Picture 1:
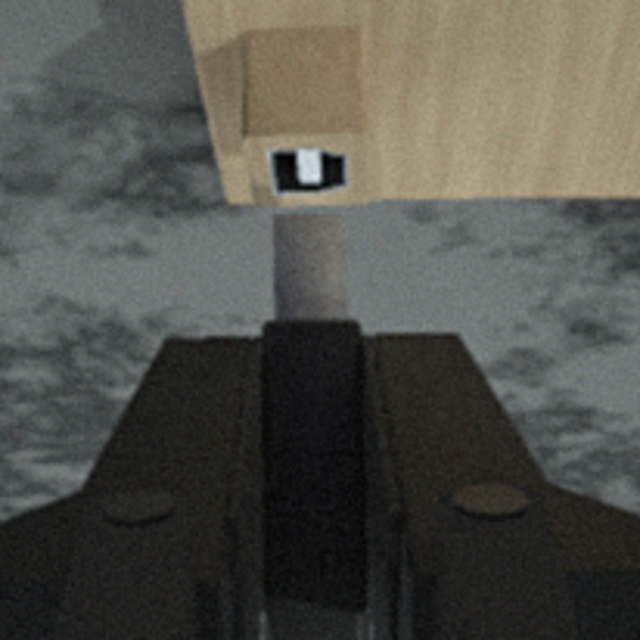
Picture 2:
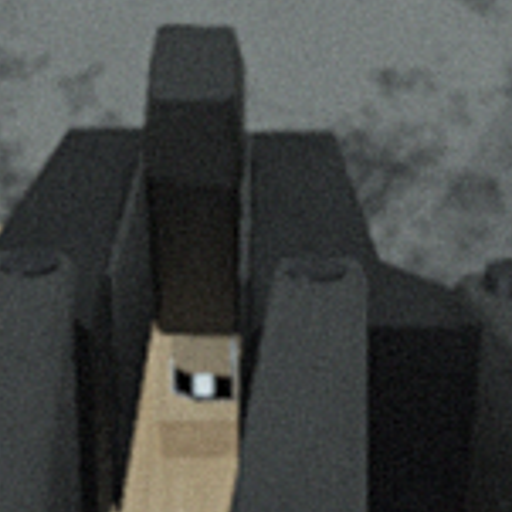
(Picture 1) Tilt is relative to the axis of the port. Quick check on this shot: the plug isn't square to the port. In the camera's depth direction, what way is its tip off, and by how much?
Toward the camera, 10°
